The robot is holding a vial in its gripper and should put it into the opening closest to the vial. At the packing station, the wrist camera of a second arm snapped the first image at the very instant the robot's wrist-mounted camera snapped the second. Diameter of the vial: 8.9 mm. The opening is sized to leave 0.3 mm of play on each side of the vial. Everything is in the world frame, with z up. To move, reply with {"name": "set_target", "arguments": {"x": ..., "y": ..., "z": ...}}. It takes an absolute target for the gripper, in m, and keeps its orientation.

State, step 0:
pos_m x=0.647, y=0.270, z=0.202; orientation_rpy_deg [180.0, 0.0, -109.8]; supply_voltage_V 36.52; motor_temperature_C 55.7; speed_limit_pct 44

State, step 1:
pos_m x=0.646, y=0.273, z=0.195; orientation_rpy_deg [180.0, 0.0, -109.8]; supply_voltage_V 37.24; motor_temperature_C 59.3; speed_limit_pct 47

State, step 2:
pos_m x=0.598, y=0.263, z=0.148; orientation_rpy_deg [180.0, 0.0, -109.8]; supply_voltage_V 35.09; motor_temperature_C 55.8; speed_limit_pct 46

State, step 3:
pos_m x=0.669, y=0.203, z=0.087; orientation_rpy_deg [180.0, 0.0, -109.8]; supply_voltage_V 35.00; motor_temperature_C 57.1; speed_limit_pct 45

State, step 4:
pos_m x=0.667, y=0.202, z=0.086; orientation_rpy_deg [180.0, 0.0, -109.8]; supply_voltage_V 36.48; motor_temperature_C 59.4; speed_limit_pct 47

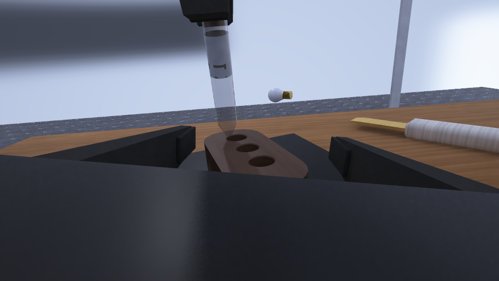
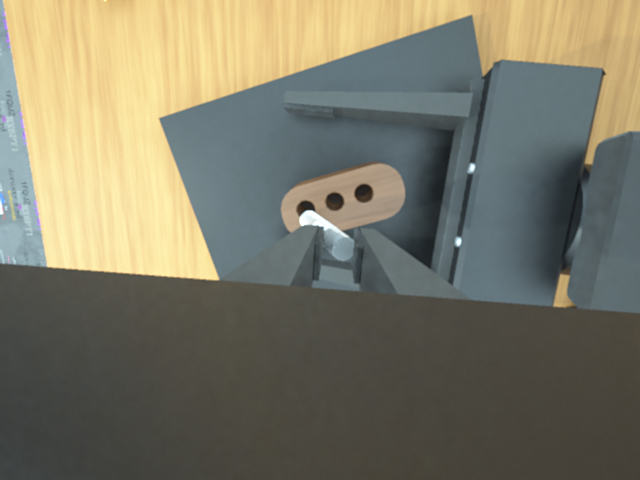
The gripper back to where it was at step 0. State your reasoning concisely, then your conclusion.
Now at x=0.667, y=0.202, z=0.086
Move by x=-0.020, y=0.068, z=0.116
x: 0.667 - 0.020 = 0.647
y: 0.202 + 0.068 = 0.270
z: 0.086 + 0.116 = 0.202
Answer: {"name": "set_target", "arguments": {"x": 0.647, "y": 0.270, "z": 0.202}}

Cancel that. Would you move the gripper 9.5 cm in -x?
{"name": "set_target", "arguments": {"x": 0.572, "y": 0.202, "z": 0.086}}
